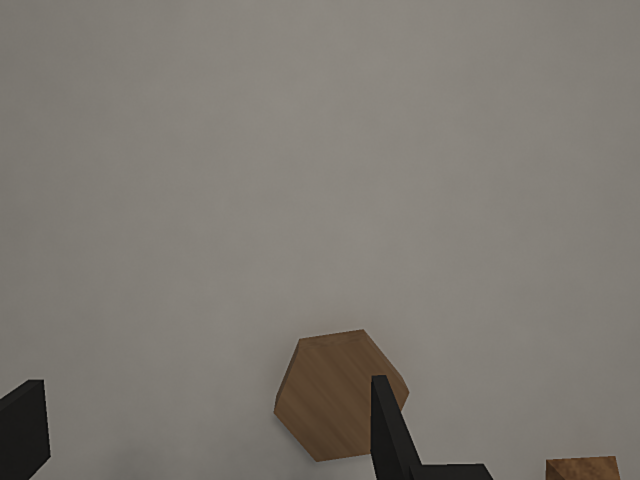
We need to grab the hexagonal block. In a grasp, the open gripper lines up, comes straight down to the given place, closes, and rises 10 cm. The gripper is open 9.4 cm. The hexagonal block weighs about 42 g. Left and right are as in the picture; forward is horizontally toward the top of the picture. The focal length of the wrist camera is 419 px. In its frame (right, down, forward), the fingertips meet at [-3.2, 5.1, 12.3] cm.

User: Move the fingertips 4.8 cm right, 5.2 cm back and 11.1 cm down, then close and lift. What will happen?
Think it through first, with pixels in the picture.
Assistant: Open fingertips: [261, 395] and [424, 392]
Their height above the table: 0.8 cm
Way in: clear.
The fingers overlap it by 1.1 cm from their tips.
Width at the pads: 7.4 cm
Once gripped, the pads press on it head-on.
Weight: about 42 g
Center of mass: [340, 394], 0.1 cm horizontally from the middle of where it's gripped
The pads can hold that.
Answer: It's held firmly, and lifts cleanly.
